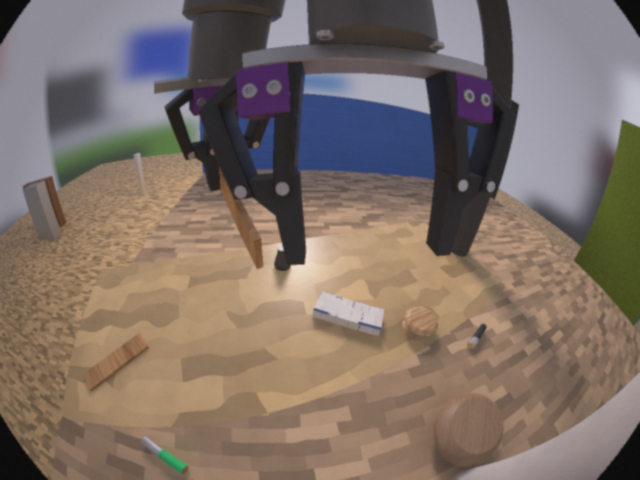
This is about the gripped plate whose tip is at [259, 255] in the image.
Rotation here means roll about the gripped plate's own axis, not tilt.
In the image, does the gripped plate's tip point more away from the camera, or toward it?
toward

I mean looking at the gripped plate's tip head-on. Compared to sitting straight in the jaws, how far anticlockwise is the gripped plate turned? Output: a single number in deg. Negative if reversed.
5

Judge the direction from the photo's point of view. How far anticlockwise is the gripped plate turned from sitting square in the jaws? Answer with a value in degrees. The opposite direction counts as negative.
5

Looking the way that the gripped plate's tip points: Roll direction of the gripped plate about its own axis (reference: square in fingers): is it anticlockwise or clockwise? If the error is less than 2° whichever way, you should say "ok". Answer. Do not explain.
clockwise

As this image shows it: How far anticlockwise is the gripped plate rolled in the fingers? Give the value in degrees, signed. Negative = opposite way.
5
